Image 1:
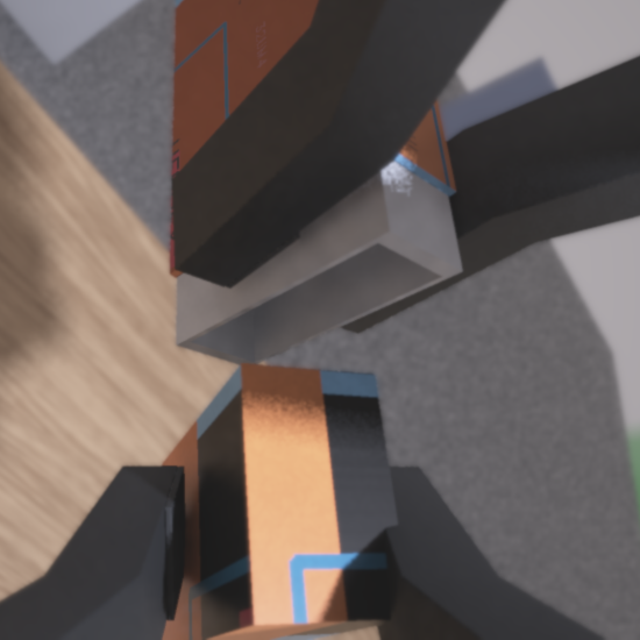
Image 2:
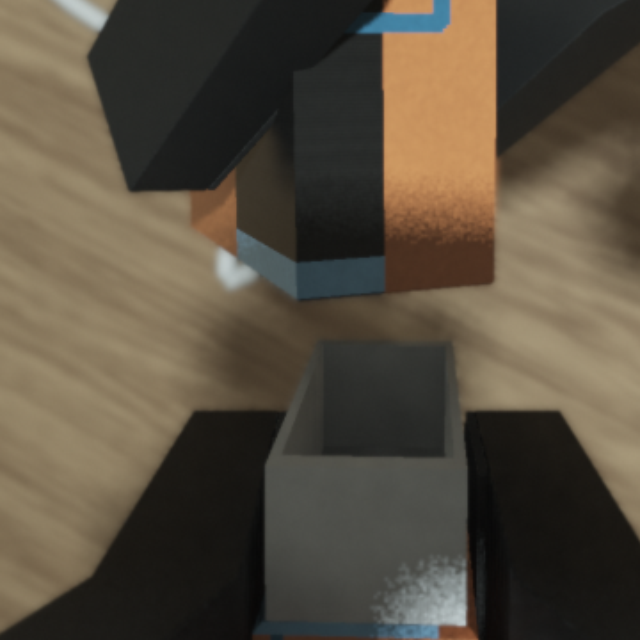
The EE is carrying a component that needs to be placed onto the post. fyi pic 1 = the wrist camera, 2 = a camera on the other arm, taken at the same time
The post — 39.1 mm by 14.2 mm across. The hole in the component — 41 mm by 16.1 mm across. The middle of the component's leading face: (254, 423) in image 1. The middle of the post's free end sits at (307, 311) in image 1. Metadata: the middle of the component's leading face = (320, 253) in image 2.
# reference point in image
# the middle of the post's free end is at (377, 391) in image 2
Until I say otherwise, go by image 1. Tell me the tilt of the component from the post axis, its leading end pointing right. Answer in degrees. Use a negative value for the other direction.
-1.4
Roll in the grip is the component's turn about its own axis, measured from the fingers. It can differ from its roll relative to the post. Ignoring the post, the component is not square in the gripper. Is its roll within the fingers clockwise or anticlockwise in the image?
Clockwise
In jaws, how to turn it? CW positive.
-20.1°
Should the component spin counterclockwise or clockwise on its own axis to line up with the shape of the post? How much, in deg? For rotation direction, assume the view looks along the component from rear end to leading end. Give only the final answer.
23.4° clockwise
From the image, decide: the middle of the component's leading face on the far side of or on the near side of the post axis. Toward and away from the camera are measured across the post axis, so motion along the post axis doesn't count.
Far side
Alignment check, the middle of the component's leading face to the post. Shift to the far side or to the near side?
Near side
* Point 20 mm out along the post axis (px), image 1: (318, 460)
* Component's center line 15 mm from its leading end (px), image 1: (260, 527)
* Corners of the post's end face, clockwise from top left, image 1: (175, 345), (389, 231), (462, 271), (248, 368)
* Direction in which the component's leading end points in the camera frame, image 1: [-0.06, -0.88, 0.48]
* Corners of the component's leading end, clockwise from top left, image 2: (190, 229), (336, 220), (495, 285), (296, 302)
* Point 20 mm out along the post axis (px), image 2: (378, 163)
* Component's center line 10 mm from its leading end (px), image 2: (319, 157)
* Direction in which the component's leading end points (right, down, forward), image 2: [0.01, 1.00, 0.10]
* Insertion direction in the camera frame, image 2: [0.00, 1.00, 0.08]
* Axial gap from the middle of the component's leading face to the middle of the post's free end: 9.3 mm
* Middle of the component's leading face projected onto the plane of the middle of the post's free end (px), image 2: (320, 341)
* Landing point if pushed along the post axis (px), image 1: (251, 365)
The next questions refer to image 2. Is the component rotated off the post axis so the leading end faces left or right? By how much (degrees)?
0.7° right
